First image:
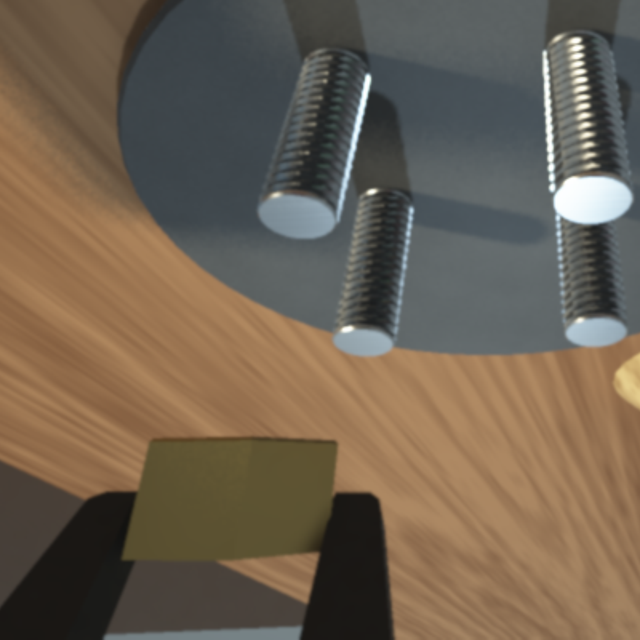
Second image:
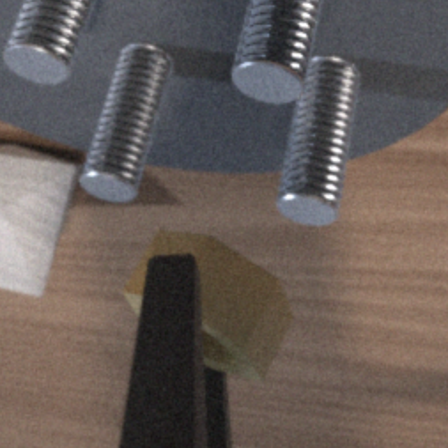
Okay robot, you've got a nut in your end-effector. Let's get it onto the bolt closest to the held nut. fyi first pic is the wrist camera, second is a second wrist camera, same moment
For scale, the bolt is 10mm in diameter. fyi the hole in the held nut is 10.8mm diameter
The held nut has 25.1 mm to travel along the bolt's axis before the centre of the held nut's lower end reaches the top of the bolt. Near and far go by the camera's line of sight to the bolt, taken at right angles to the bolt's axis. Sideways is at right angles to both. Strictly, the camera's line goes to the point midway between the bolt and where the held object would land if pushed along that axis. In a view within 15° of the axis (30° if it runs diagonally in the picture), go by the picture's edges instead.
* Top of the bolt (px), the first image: (297, 217)
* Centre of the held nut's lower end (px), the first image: (244, 441)
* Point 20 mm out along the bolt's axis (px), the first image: (251, 386)
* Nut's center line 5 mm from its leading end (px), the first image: (233, 504)
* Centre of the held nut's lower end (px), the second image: (227, 270)
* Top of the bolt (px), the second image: (267, 84)
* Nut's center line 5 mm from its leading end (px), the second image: (206, 309)
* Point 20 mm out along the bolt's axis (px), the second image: (235, 226)
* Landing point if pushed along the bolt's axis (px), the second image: (267, 87)
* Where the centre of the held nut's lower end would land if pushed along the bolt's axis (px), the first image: (303, 217)

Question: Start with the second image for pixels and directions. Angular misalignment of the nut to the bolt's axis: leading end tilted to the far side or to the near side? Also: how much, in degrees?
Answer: Near side, 4°

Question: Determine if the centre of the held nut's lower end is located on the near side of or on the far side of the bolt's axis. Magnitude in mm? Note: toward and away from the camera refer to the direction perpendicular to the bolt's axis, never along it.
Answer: Far side, 1 mm

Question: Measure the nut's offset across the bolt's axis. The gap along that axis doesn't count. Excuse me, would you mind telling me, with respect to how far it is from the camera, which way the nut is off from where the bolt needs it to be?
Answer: Too far from the camera

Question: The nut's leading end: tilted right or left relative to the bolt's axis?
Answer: Right

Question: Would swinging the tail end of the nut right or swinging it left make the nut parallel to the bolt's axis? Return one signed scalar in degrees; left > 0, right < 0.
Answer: -15
